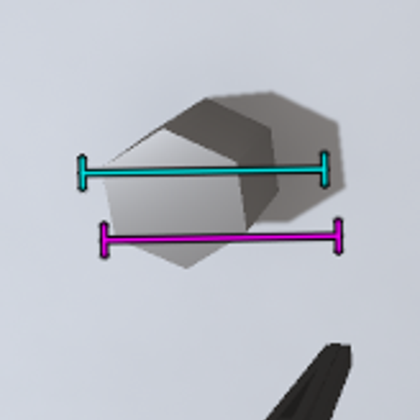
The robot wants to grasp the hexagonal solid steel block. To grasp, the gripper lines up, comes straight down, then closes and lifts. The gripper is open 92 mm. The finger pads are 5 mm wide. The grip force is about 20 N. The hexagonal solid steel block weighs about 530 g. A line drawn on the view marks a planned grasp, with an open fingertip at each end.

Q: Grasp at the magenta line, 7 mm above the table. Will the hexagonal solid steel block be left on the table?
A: Yes
